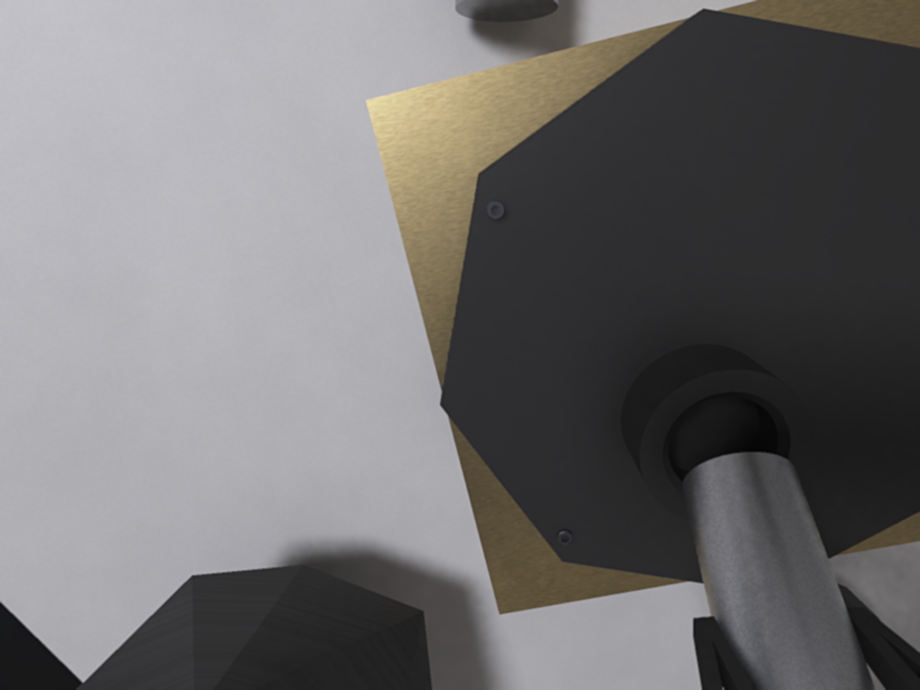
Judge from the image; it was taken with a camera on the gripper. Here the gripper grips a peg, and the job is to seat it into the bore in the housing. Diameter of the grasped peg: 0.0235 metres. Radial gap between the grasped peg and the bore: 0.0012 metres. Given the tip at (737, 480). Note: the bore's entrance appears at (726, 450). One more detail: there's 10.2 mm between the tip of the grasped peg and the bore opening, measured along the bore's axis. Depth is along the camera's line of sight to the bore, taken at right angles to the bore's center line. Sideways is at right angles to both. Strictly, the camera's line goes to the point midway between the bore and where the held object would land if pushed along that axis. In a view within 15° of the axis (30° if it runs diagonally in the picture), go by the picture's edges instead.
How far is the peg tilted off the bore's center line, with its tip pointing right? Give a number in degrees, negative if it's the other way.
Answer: 21
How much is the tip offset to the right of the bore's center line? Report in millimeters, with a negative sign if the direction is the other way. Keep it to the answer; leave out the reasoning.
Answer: -2.3
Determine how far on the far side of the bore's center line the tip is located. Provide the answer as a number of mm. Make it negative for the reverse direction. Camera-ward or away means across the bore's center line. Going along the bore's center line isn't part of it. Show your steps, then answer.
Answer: Tip at (737, 480), bore at (726, 450)
Gap along the axis ≈ 10.2 mm
Pushed straight in, it lands at (719, 458)
Its miss has a component of 3.2 px to the far side
Scale that way ≈ 3.75 px/mm
Offset = 3.2 / 3.75 = 0.9 mm
So: 0.9
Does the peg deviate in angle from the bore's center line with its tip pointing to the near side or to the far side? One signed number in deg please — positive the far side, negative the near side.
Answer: -23
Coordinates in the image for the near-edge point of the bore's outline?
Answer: (694, 412)
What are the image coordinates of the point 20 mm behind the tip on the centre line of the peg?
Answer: (763, 570)
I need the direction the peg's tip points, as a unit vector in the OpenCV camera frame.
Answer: [0.05, -0.75, 0.66]
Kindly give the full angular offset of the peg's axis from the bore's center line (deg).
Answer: 31°
